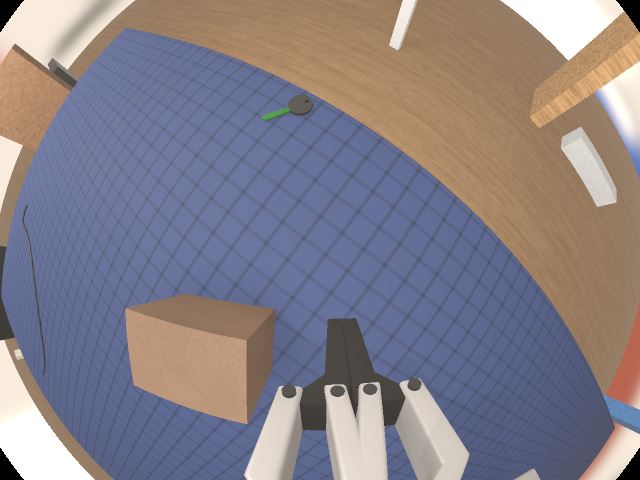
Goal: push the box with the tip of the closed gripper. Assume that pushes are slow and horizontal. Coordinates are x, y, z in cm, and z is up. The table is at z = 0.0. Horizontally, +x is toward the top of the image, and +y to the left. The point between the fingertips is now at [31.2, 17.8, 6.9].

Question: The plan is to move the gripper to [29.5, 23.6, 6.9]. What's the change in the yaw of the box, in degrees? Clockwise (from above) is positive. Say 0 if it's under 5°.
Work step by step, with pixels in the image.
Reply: The push goes from [341, 332] to [230, 358].
In the image, it goes mostly left.
The center of mass is at [206, 347]. Projected to the push's height, it's at [184, 364].
The push's line passes through the center of mass.
Pushing left, through the center of mass, slides it with almost no turn.
Answer: 0
